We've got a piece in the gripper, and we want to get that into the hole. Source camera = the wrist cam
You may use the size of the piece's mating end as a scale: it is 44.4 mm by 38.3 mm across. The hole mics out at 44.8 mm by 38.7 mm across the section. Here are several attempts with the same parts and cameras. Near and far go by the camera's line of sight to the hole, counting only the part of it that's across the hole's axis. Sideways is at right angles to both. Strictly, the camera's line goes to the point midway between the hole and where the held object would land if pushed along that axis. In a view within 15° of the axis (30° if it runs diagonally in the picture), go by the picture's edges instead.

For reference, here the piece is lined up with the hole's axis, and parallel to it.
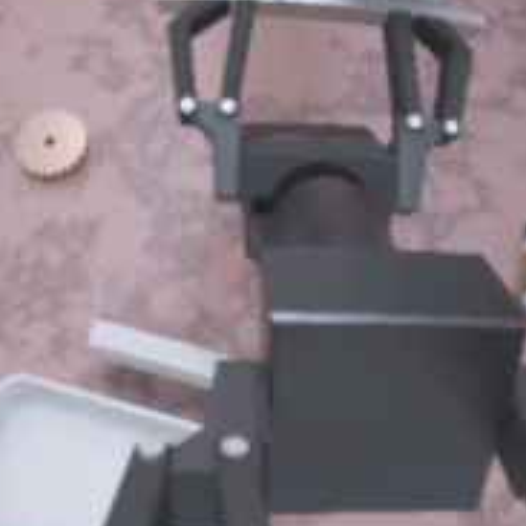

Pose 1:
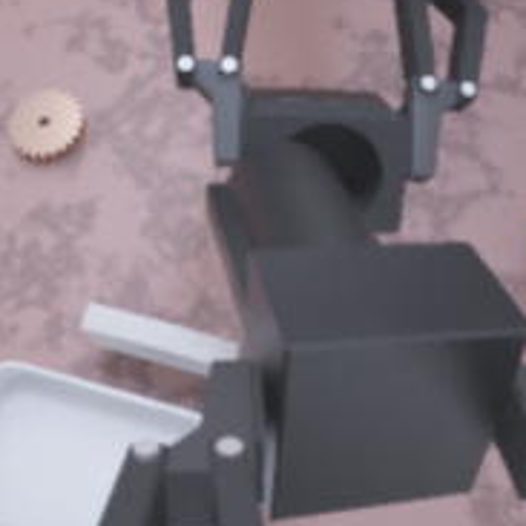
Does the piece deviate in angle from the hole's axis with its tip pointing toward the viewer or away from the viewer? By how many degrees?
10.7° toward
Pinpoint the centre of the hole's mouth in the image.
(328, 175)

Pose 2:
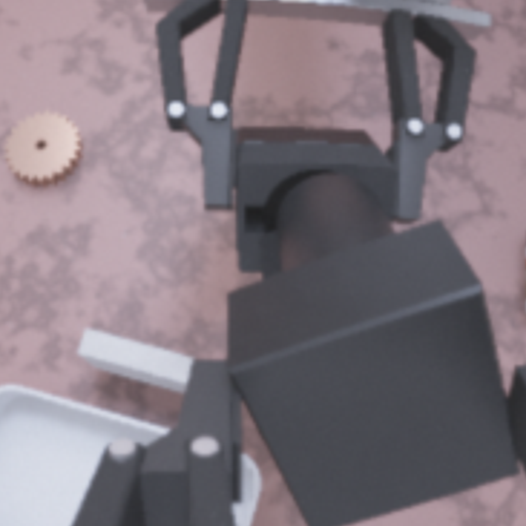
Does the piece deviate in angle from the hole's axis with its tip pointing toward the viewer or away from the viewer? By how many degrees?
0.4° toward
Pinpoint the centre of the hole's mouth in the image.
(315, 220)

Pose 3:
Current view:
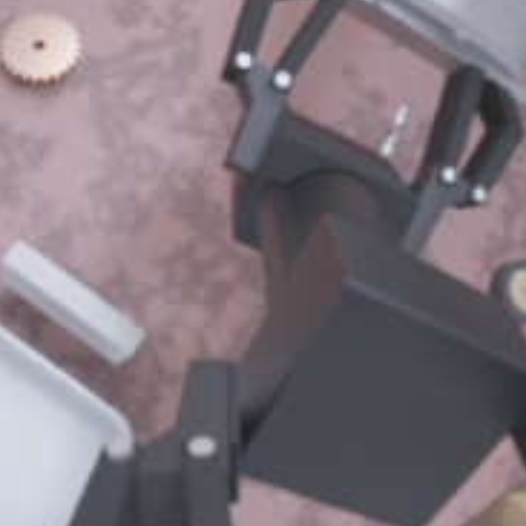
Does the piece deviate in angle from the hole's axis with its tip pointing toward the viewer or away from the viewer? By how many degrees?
0.5° toward
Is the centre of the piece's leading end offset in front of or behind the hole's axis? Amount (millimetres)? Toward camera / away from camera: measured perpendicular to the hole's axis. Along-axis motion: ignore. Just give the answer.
0 mm
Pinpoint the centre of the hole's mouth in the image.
(326, 219)

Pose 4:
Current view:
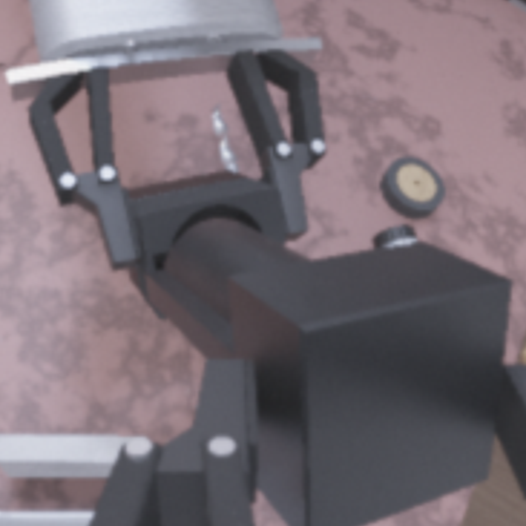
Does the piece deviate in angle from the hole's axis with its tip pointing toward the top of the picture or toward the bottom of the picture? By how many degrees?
0.4° up
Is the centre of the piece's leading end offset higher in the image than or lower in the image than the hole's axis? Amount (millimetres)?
0 mm
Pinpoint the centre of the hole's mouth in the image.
(218, 253)
